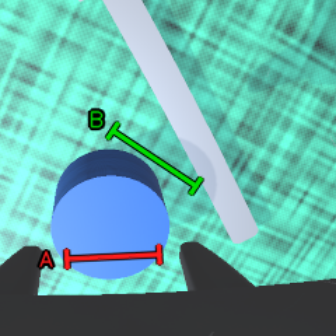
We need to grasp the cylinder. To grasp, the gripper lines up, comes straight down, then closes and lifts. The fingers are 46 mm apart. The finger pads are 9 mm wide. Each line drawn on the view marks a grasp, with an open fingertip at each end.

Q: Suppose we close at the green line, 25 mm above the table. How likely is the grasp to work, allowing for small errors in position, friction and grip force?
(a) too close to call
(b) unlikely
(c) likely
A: b
